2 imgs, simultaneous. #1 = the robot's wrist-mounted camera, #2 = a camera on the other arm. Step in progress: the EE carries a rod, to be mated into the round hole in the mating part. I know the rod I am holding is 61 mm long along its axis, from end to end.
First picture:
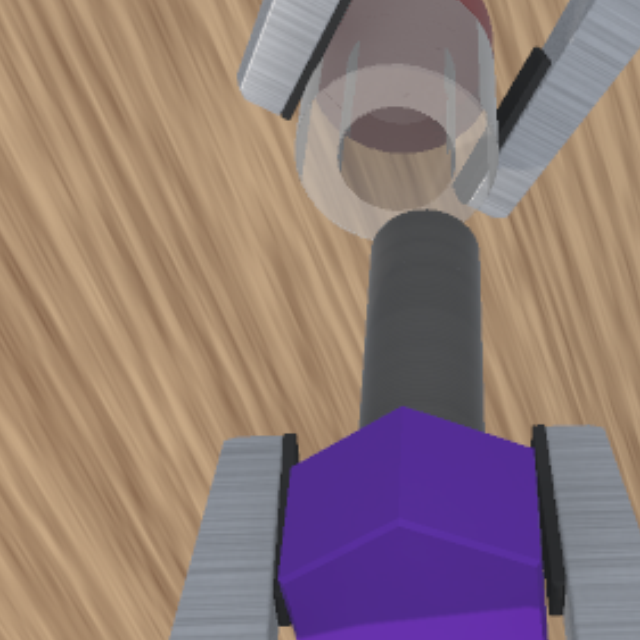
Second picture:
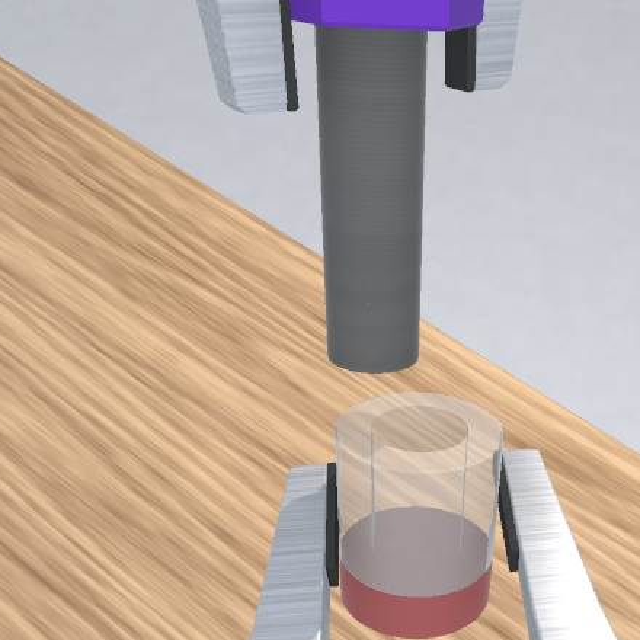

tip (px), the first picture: (425, 255)
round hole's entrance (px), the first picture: (396, 160)
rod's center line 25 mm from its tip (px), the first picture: (422, 381)
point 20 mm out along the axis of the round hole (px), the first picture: (392, 249)
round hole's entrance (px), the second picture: (419, 428)
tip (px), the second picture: (373, 354)
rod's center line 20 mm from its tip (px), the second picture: (372, 222)
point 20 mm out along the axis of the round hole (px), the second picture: (423, 305)
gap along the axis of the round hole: 10.4 mm
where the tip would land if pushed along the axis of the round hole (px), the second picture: (373, 414)
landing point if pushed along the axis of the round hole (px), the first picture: (426, 210)

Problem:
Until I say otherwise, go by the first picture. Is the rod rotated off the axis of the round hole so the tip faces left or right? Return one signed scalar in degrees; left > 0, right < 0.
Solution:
0

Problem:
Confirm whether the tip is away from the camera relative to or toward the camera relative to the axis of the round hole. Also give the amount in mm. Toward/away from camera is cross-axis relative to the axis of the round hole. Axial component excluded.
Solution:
7.5 mm away

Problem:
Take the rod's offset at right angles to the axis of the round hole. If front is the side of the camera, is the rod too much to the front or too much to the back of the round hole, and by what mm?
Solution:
Too much to the back, 7.5 mm.
